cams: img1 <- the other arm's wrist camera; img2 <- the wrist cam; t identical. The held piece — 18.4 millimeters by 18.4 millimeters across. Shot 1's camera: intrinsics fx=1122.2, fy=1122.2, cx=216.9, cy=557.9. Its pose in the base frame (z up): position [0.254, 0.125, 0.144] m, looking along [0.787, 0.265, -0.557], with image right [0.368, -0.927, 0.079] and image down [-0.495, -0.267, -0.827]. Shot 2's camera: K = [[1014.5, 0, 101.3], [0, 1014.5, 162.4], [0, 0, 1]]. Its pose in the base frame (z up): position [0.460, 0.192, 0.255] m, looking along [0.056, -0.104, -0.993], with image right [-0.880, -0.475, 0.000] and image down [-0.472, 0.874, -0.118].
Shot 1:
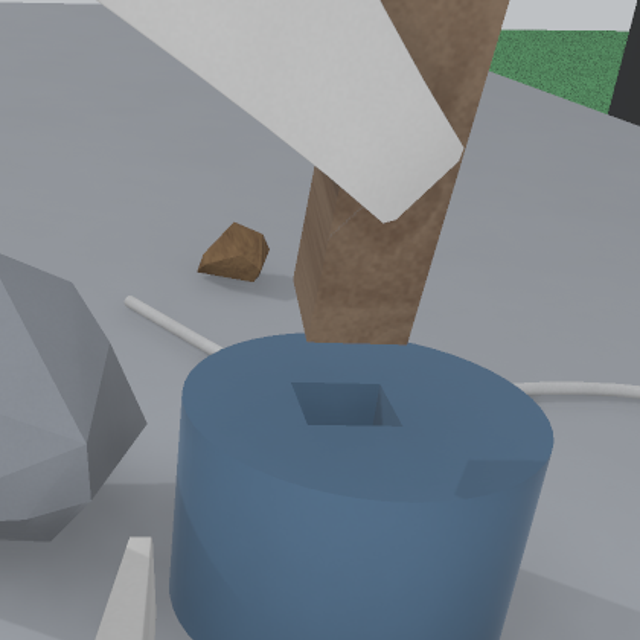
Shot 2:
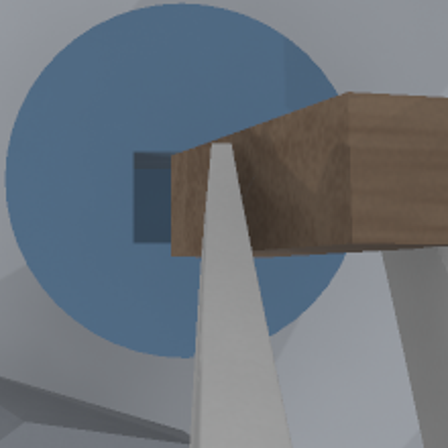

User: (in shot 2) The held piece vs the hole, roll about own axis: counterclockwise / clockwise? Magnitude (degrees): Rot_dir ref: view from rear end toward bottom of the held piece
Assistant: 0°
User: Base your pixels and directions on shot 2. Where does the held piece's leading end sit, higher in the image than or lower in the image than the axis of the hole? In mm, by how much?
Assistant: Lower, 3.7 mm
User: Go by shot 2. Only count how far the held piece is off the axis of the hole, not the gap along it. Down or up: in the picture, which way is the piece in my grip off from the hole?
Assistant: down
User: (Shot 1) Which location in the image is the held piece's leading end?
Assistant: (348, 311)
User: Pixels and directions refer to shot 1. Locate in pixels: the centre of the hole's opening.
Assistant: (345, 403)
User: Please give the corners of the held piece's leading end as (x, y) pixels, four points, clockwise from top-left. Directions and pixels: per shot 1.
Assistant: (292, 279), (387, 282), (407, 345), (306, 342)
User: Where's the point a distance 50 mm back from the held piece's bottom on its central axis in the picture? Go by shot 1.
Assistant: (413, 41)
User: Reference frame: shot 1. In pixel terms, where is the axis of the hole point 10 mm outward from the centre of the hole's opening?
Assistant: (352, 357)
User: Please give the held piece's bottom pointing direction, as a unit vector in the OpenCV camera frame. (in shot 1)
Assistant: [-0.11, 0.65, 0.76]
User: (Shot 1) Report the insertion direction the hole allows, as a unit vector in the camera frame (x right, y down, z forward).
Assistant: [-0.08, 0.83, 0.56]
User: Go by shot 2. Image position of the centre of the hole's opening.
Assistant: (178, 197)
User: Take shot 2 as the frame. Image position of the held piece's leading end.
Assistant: (218, 207)
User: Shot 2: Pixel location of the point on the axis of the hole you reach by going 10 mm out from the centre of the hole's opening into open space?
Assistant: (182, 192)
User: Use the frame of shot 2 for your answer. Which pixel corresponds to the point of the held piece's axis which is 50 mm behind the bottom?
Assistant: (355, 180)
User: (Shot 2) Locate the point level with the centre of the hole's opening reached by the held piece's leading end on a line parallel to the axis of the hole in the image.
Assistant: (206, 214)
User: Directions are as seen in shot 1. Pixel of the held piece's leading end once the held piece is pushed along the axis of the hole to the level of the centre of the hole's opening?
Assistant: (332, 416)
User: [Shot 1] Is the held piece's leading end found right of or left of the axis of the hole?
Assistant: Left
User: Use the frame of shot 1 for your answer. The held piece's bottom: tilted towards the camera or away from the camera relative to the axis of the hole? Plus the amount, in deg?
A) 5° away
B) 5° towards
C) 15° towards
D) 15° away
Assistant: D
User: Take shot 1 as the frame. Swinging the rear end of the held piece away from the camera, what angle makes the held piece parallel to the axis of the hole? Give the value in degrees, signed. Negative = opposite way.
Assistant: 15
